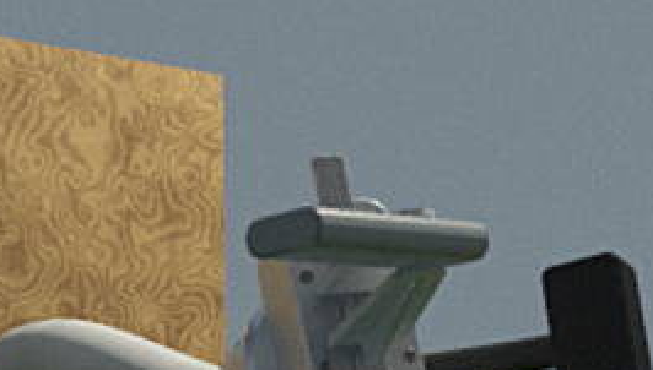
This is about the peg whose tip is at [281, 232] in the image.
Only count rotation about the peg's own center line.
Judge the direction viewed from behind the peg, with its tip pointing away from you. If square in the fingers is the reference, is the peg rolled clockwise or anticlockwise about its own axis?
Anticlockwise

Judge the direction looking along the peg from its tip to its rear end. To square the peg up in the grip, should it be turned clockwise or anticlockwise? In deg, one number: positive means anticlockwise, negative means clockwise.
10.4

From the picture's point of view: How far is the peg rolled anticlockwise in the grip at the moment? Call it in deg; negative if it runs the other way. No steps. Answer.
-10.4
